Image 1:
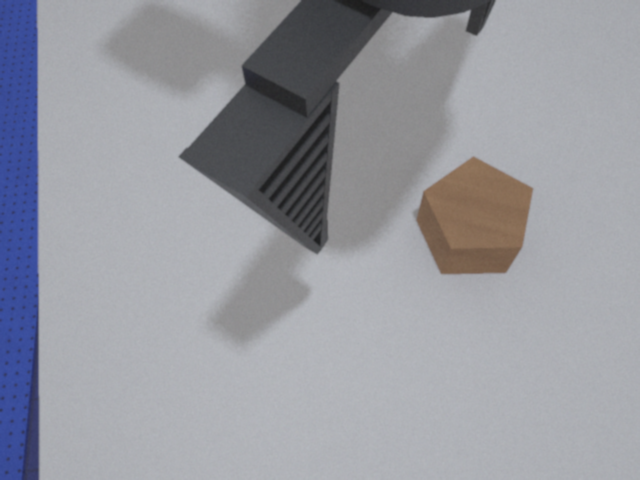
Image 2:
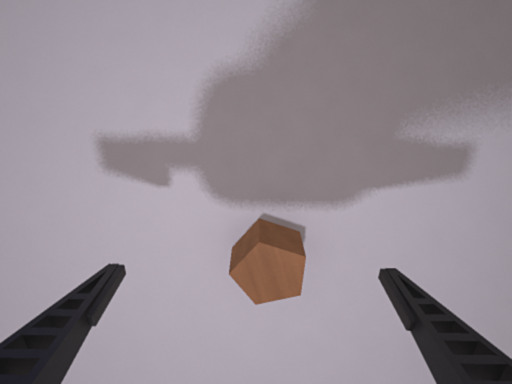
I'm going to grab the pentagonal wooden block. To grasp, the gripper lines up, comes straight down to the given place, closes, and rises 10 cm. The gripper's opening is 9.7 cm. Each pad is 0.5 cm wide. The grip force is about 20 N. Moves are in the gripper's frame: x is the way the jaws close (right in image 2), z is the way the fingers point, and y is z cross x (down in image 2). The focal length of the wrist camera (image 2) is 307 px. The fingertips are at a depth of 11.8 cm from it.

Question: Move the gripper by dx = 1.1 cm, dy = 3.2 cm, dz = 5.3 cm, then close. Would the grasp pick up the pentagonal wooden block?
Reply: Yes.

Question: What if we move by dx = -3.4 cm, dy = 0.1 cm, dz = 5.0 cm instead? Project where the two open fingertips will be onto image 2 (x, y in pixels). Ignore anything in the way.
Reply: [98, 209] and [281, 212]

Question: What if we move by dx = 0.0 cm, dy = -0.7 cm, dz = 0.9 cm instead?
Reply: [131, 239] and [374, 243]

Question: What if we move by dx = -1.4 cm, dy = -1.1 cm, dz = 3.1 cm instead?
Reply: [116, 206] and [327, 210]

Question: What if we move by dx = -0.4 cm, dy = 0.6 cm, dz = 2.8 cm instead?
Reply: [142, 239] and [347, 243]

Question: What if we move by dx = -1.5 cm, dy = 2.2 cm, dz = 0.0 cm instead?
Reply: [98, 311] and [333, 314]

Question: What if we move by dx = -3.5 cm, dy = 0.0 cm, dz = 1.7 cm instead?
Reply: [59, 242] and [283, 245]
